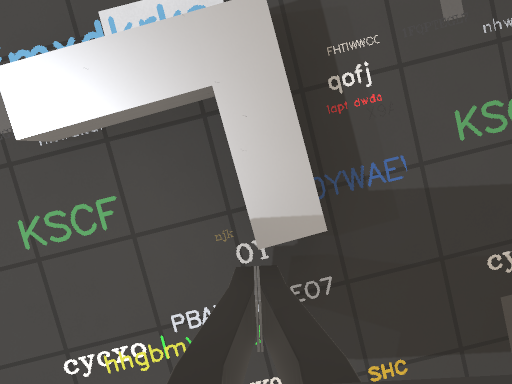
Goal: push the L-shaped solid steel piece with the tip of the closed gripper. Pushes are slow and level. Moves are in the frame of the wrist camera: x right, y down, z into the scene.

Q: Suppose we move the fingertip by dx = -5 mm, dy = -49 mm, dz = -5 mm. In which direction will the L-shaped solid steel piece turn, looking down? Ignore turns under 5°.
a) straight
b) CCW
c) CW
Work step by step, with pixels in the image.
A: The push goes from (257, 288) to (242, 152).
In the image, it goes mostly up.
The center of mass is at (195, 106).
The push's line passes right of the center of mass.
Pushing up, right of the center of mass, turns it counterclockwise.
Answer: b

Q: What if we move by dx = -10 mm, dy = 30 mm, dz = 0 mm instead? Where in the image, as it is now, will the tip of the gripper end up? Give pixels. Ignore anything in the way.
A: (229, 370)

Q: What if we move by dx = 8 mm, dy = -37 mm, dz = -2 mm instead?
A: (280, 186)

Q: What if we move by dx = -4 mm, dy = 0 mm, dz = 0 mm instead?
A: (246, 288)

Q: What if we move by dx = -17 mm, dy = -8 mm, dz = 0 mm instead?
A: (211, 267)
